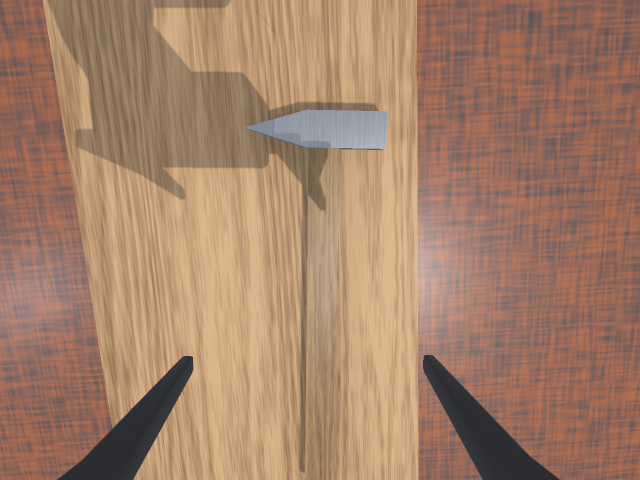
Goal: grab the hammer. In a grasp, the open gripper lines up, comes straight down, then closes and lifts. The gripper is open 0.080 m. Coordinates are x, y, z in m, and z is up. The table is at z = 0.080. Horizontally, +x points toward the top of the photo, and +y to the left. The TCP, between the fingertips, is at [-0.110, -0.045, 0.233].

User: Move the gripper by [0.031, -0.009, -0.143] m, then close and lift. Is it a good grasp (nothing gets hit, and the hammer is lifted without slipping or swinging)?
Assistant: Yes.

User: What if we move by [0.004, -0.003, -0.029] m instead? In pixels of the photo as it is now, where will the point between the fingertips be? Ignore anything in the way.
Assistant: [315, 320]

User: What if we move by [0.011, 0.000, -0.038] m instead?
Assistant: [309, 298]

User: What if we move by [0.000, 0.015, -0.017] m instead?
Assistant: [270, 342]

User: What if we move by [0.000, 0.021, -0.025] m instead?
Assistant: [258, 333]

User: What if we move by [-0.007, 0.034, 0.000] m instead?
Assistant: [211, 381]

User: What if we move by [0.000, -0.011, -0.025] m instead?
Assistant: [335, 333]

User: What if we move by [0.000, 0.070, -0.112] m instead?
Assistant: [196, 275]

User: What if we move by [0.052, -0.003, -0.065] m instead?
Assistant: [314, 197]
